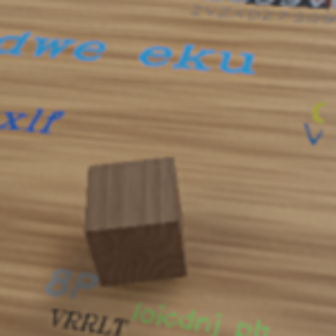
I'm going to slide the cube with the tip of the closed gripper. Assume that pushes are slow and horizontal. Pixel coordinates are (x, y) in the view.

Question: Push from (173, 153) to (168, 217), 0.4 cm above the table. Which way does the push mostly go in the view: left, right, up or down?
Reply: down

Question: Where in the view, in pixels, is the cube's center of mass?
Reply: (137, 221)

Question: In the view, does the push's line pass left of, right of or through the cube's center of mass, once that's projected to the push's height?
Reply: Right of it

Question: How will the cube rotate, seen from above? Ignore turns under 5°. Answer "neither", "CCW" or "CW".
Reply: CW
